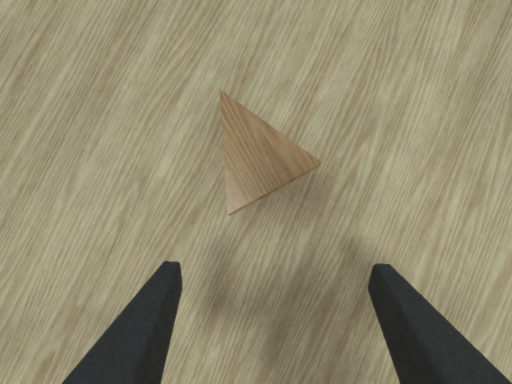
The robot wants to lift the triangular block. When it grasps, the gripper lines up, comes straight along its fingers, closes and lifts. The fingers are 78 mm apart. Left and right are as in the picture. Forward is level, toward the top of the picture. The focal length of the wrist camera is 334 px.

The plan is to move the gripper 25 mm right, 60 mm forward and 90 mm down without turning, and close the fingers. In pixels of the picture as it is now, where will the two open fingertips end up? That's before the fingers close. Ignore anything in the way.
(246, 169) and (357, 171)

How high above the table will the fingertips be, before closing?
11 mm

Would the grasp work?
No
